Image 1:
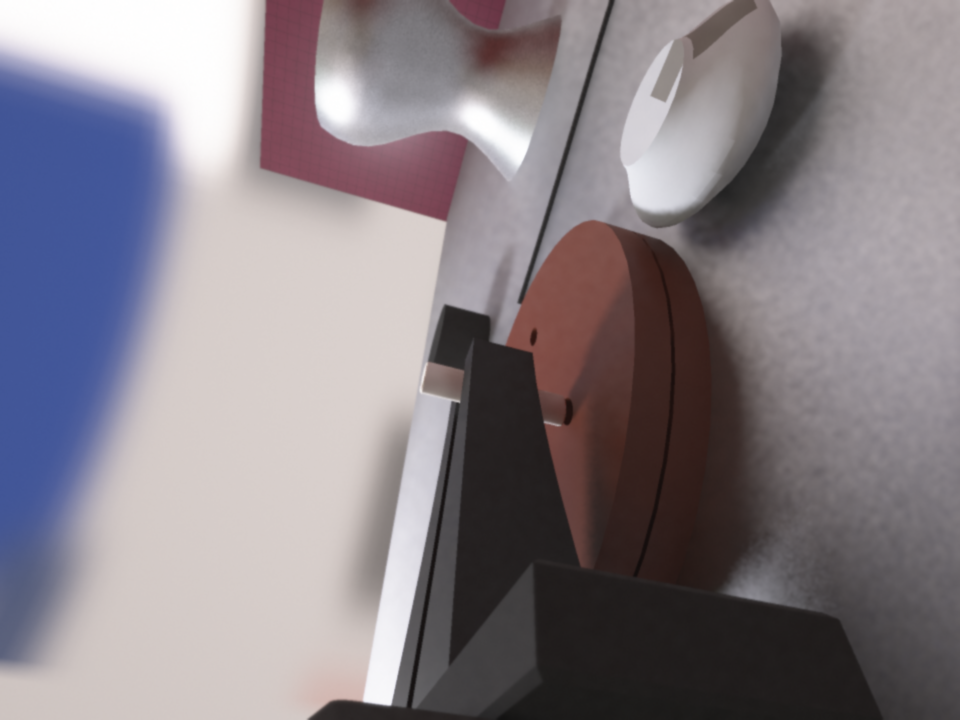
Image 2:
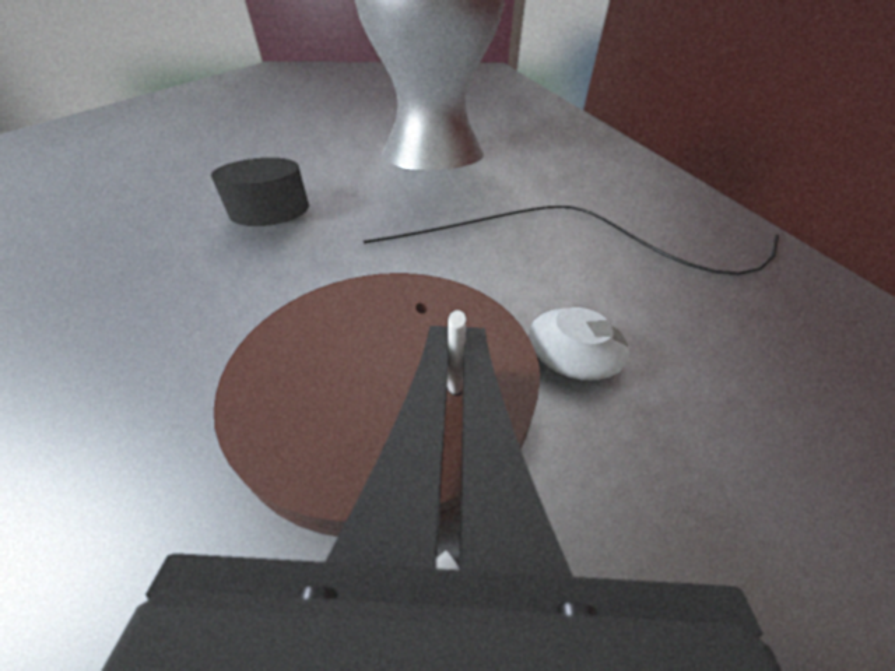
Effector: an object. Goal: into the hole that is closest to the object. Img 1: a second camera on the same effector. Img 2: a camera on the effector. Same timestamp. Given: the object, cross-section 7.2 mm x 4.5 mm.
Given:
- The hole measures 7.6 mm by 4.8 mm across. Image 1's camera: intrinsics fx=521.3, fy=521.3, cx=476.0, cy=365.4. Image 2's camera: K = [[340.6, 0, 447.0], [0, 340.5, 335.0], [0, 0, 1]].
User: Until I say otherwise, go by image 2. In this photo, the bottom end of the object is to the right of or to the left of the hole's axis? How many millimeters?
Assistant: 0 mm
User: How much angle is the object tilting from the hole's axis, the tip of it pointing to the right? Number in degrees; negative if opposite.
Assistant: 0
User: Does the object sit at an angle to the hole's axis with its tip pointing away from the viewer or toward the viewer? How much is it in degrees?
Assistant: 1° toward
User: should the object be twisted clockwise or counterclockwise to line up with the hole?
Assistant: counterclockwise
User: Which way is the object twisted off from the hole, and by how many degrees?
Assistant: Clockwise, 21°
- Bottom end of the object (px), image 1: [561, 410]
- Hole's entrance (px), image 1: [567, 411]
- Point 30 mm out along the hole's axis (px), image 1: [416, 375]
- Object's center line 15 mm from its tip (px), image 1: [488, 392]
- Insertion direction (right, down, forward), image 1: [0.96, 0.24, 0.16]
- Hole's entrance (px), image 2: [455, 387]
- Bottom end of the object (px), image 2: [455, 385]
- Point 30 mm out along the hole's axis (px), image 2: [457, 315]
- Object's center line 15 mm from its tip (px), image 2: [456, 352]
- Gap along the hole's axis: 1 mm
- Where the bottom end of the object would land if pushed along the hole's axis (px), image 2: [455, 387]
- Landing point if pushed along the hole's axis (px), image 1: [567, 411]
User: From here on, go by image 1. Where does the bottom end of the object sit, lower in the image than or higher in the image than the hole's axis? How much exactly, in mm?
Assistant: 0 mm
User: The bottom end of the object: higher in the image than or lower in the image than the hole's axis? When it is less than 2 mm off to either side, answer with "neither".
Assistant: neither
